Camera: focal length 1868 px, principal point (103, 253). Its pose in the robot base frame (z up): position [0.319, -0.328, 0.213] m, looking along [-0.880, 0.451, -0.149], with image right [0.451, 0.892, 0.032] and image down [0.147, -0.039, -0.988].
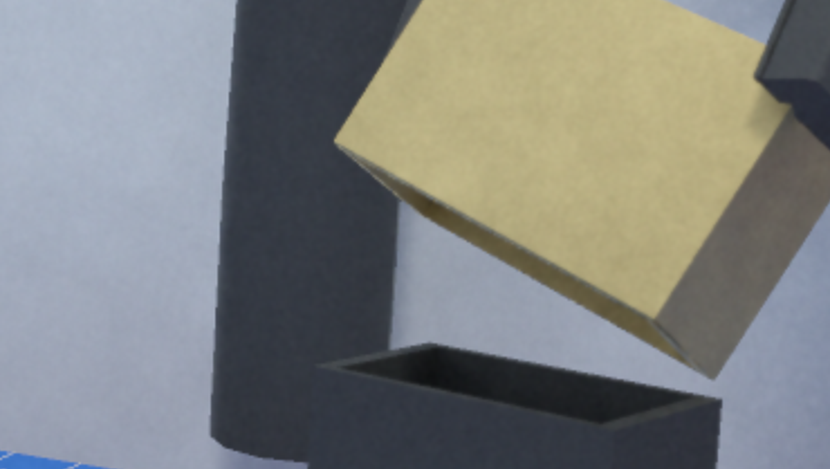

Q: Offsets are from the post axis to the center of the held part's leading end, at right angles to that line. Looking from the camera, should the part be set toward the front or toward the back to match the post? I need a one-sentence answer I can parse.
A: It should be set toward the front.

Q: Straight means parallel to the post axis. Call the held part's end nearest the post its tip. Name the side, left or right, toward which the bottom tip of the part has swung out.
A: left

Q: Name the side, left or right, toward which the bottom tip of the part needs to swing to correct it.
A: right

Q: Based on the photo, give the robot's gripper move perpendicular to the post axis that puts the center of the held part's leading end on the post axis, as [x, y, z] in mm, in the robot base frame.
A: [5.7, -5.1, 0.0]

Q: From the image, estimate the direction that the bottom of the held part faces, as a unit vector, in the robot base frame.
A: [-0.14, -0.49, -0.86]

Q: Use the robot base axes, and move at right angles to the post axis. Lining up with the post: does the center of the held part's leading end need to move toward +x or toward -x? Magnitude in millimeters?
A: 5.7 mm +x

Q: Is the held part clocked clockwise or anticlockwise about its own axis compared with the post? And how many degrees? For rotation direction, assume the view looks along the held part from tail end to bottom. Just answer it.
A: 7° anticlockwise

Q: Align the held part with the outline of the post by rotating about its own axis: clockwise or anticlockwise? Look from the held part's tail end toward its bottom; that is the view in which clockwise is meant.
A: clockwise

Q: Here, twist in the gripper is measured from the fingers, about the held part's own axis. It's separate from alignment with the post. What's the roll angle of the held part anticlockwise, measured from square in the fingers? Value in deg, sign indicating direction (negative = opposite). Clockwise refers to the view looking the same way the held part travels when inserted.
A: 23

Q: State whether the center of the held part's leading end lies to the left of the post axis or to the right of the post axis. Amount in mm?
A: 0.3 mm right

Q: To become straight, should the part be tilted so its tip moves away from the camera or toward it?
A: It should be tilted so its tip moves away from the camera.

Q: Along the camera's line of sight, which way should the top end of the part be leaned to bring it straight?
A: Toward the camera

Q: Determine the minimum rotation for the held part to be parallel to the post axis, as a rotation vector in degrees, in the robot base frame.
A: [30, -9, 0]
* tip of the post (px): (512, 381)
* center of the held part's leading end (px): (522, 261)
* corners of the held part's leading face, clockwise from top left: (332, 142), (652, 321), (713, 381), (417, 214)
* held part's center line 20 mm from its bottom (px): (608, 127)
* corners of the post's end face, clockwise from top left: (312, 365), (429, 342), (722, 399), (614, 430)
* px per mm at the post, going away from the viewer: 1.7
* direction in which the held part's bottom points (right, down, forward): [-0.53, 0.85, 0.03]
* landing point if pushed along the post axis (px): (515, 369)
